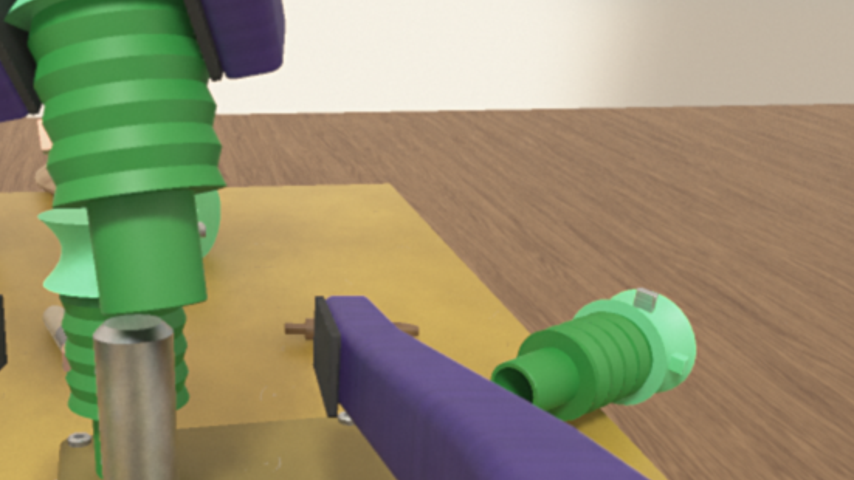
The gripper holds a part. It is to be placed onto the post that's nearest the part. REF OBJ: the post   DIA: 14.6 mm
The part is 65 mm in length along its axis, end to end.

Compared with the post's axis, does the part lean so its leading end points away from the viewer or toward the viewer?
toward
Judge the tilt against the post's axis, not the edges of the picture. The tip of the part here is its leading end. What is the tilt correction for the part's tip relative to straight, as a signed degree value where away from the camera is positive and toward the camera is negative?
+10°
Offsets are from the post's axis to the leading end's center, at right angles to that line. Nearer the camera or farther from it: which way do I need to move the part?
Farther from it.
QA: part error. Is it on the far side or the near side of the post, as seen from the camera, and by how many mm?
Near side, 6.7 mm
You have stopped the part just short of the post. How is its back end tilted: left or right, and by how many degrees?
Left, 5°
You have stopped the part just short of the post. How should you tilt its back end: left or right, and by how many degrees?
Right, 5°
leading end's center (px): (154, 307)
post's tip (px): (132, 322)
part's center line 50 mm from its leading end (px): (115, 11)
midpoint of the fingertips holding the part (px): (130, 72)
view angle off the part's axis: 86 degrees
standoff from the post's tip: 4.3 mm
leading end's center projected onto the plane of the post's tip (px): (156, 330)
